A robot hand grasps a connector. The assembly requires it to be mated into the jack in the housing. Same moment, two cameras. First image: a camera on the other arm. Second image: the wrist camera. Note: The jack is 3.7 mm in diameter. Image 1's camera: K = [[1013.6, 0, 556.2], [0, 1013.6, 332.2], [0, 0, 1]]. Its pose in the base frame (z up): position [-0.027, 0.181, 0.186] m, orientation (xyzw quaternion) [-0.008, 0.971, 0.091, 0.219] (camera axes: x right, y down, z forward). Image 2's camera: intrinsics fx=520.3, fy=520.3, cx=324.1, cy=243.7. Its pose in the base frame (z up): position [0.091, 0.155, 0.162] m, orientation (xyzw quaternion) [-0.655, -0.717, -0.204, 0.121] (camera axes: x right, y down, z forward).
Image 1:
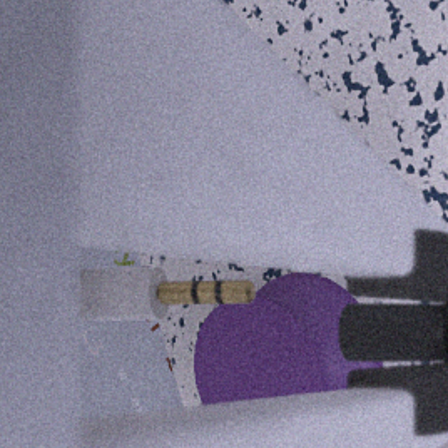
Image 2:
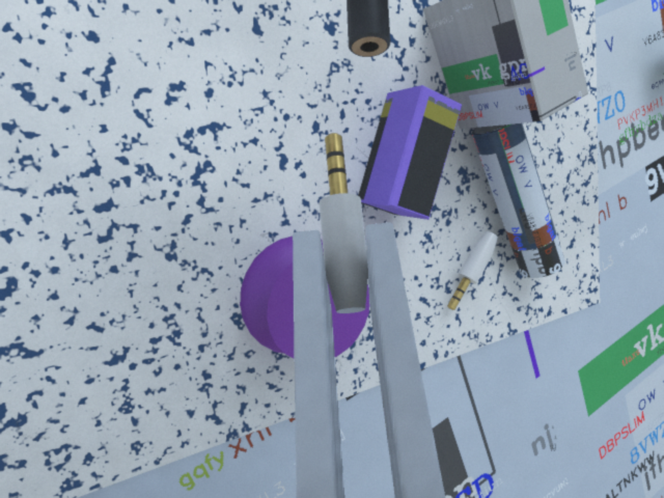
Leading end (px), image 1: [252, 291]
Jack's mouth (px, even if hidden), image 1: [347, 332]
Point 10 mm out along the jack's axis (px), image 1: [279, 332]
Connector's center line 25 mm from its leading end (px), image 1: [86, 294]
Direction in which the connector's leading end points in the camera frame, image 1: [1.00, -0.02, 0.00]
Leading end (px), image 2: [333, 135]
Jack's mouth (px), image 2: [369, 46]
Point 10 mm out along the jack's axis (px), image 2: [371, 94]
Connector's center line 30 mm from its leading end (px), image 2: [348, 284]
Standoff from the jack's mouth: 16.7 mm
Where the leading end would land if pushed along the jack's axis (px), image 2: [330, 58]
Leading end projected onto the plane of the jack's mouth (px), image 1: [360, 290]
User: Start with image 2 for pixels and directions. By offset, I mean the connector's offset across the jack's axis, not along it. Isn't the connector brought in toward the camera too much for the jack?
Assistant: No
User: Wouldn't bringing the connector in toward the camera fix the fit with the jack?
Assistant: Yes
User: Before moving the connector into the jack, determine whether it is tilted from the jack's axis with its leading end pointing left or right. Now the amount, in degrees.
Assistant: Left, 4°
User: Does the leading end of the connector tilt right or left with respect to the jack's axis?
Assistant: Left
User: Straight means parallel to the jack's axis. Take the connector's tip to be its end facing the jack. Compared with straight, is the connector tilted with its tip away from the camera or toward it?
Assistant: It's tilted with its tip away from the camera.
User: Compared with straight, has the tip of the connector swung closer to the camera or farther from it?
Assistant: farther
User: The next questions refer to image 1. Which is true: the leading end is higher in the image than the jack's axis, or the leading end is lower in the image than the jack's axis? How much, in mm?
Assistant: Higher, 6.0 mm
